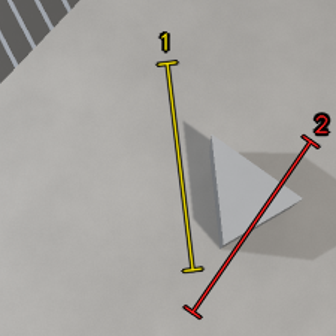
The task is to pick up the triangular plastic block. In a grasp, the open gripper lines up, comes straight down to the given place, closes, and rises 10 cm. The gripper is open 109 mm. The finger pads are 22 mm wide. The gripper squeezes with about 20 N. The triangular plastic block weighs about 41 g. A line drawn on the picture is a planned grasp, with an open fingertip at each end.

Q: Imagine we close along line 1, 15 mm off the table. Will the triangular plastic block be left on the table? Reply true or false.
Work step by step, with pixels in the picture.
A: Open fingertips: [167, 63] and [192, 269]
Way in: clear.
Between the pads: nothing. They close 5 mm to the side of it.
Answer: true
